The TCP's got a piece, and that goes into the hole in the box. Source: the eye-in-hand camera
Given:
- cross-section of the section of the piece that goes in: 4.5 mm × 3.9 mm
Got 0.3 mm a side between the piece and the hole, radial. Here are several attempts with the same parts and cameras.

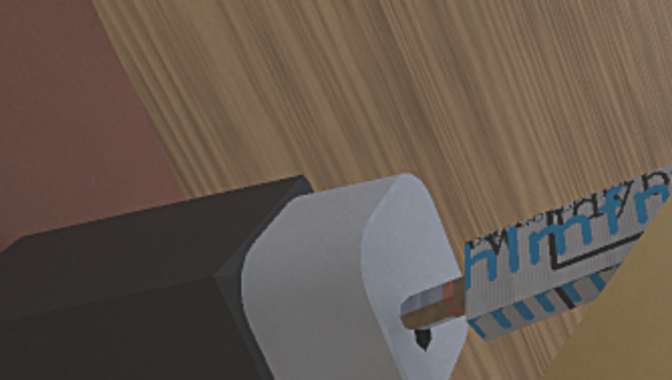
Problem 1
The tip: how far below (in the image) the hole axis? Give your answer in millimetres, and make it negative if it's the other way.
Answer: -2
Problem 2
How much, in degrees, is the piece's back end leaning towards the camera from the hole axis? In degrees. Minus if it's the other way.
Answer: -2
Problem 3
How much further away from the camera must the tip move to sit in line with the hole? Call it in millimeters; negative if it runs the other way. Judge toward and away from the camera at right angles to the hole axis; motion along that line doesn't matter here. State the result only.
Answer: 7
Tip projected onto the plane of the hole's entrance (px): (393, 320)
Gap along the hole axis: 1 mm

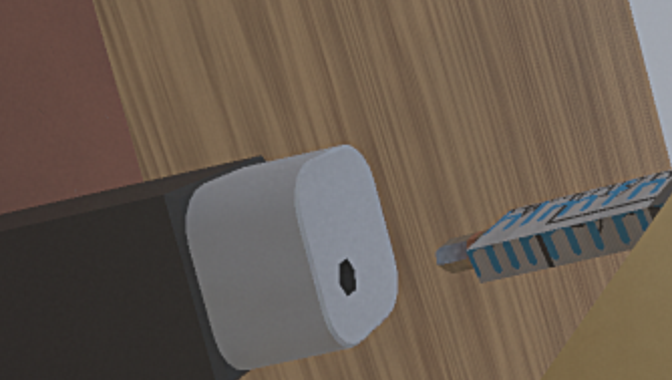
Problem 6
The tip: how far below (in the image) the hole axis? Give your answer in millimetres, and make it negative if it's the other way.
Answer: 0
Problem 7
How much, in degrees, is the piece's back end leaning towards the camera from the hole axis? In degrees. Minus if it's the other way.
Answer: 18
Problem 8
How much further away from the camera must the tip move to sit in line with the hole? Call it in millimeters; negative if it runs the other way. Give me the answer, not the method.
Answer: 1
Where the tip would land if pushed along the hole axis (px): (342, 279)
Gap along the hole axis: 14 mm

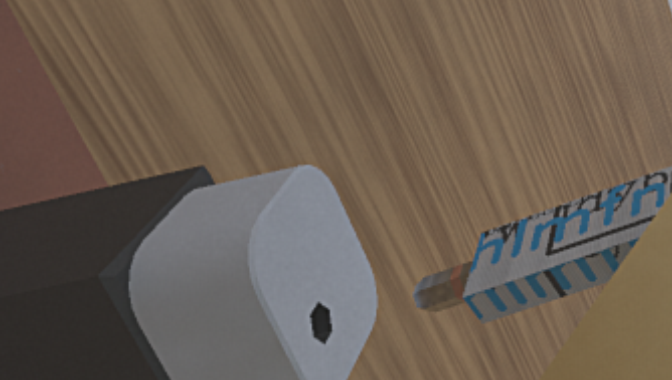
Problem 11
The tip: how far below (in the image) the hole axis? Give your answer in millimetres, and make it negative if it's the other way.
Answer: -1
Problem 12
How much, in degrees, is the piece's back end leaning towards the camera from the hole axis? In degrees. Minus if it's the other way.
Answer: 6
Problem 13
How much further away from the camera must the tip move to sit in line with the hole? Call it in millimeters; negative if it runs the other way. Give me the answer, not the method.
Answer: -2
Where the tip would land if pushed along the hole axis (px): (327, 317)
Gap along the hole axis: 12 mm

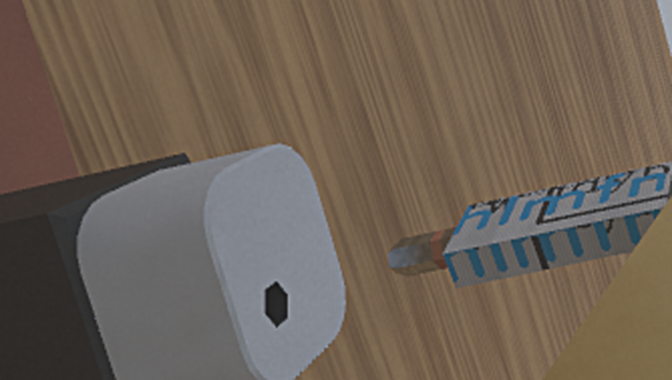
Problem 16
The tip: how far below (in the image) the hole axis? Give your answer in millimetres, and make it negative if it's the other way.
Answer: -2
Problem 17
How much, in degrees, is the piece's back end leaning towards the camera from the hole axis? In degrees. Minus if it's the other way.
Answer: 0
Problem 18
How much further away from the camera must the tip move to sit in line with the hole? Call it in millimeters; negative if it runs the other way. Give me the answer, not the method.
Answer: -7
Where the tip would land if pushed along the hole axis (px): (308, 277)
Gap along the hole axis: 11 mm

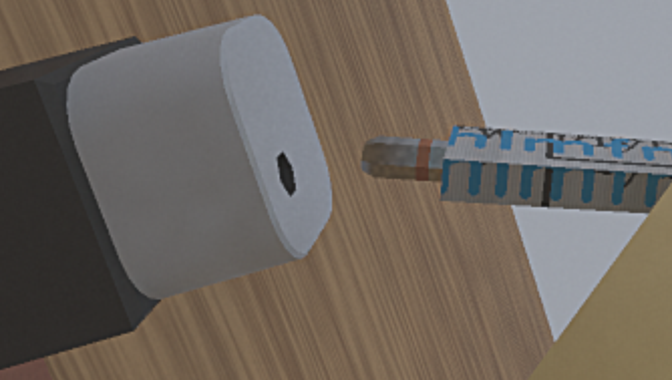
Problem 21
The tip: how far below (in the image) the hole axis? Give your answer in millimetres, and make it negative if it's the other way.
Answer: 0
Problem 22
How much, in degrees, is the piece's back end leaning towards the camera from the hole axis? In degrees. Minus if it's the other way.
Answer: -5
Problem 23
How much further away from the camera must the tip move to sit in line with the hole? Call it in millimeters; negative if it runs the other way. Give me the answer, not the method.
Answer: 1
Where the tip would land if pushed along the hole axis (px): (283, 177)
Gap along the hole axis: 8 mm
